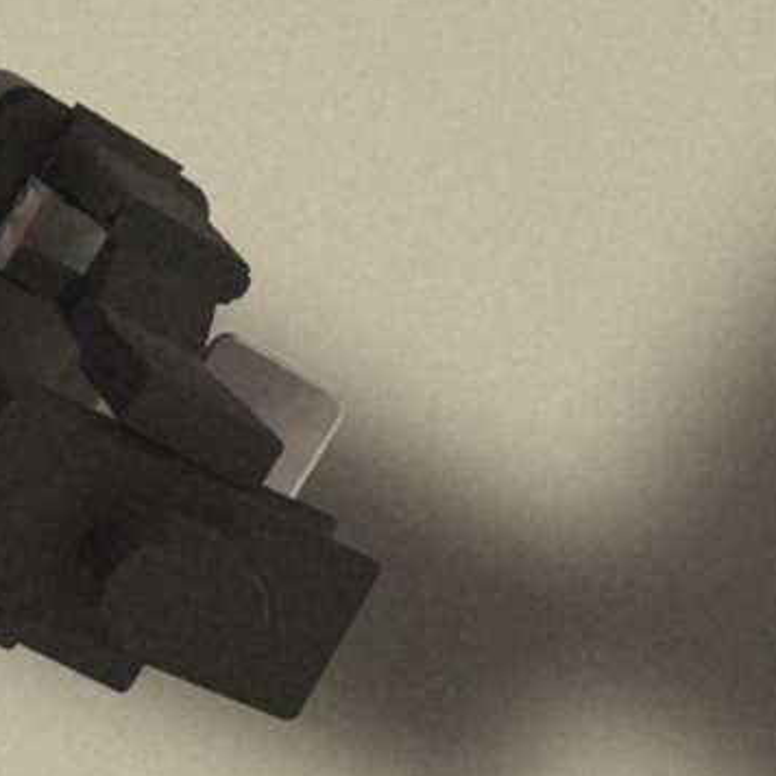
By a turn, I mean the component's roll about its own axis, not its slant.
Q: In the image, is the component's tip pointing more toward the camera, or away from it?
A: Toward

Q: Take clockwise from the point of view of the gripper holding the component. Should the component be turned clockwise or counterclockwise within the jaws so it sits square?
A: Counterclockwise

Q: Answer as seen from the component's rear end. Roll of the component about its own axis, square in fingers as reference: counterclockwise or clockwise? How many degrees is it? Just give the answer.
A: Clockwise, 4 degrees
